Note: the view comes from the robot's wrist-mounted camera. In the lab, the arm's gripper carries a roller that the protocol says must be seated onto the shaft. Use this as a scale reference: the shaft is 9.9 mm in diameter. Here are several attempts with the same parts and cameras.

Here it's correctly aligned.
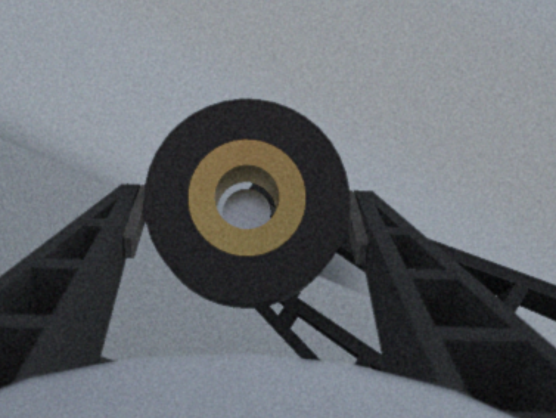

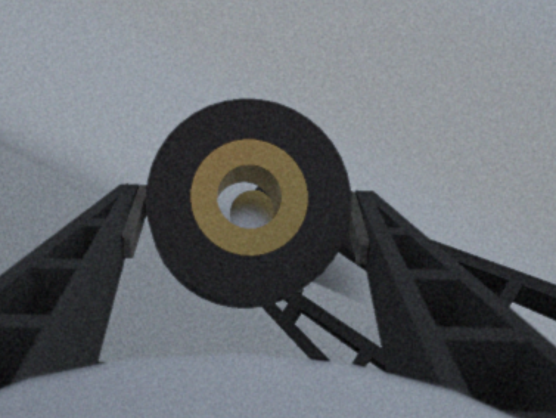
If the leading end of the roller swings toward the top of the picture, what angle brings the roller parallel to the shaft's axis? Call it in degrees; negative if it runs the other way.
0
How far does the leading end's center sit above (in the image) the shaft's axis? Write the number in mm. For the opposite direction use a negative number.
-1.5
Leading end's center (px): (244, 211)
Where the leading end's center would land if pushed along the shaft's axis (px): (244, 219)

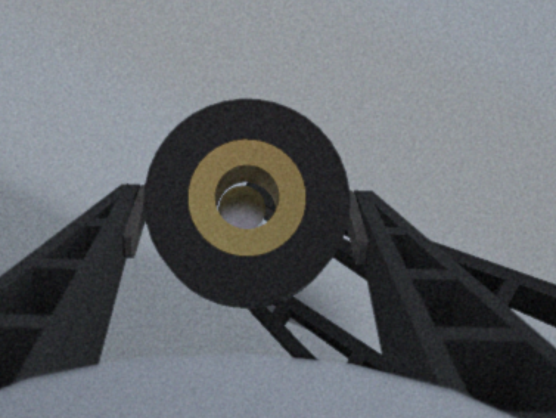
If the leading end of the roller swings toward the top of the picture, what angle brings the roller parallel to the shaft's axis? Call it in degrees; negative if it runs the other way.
-3
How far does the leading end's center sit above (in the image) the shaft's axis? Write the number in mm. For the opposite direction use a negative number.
-1.2
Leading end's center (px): (246, 211)
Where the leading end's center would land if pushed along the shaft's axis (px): (246, 214)

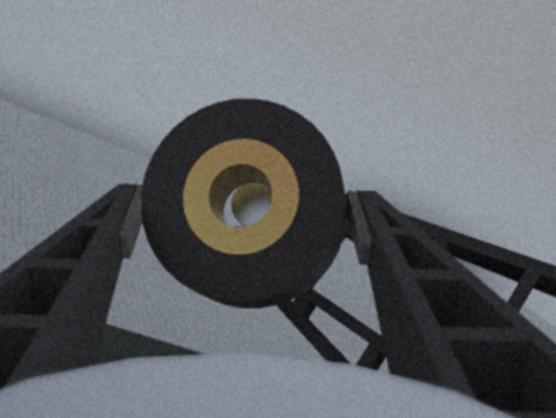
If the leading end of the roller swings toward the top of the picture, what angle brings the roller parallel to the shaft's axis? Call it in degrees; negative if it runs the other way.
+1
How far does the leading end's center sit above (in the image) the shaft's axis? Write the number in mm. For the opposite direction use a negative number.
-2.4
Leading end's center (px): (252, 211)
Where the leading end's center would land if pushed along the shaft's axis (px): (255, 215)

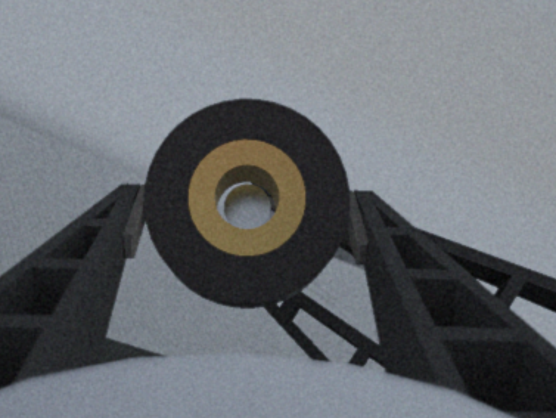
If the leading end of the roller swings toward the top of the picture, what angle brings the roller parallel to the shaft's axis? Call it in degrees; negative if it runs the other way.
+1
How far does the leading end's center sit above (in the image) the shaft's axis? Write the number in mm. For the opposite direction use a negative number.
-1.6
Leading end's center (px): (246, 211)
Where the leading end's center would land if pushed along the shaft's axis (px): (247, 214)

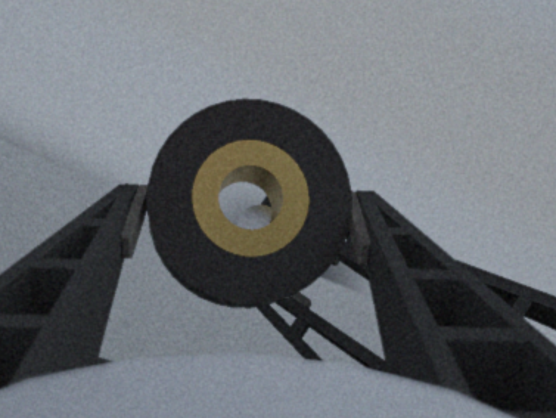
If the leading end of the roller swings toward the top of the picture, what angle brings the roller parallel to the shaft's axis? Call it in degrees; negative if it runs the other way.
0
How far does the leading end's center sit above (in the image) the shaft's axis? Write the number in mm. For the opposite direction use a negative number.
+2.0
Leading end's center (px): (242, 211)
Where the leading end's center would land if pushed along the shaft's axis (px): (242, 218)
